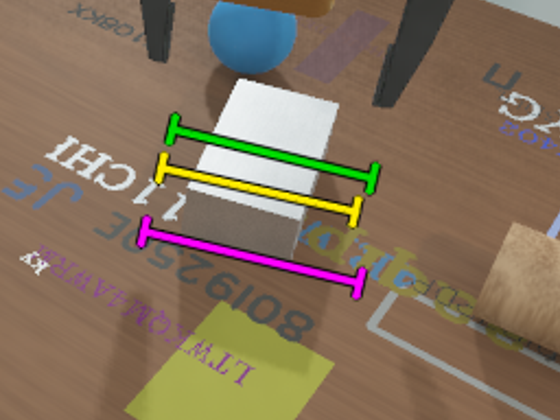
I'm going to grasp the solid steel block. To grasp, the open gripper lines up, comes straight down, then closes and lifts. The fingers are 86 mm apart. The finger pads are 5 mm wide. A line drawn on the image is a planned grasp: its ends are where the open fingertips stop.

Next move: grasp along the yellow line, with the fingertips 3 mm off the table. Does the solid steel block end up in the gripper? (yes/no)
yes
